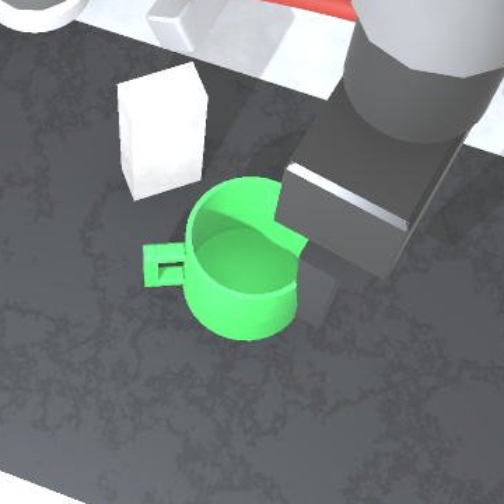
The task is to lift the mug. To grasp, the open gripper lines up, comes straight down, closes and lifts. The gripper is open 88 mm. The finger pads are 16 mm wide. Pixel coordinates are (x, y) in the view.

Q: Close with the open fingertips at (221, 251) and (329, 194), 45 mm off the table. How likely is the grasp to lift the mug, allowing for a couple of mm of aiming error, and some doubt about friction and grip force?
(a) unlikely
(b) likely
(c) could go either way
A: b
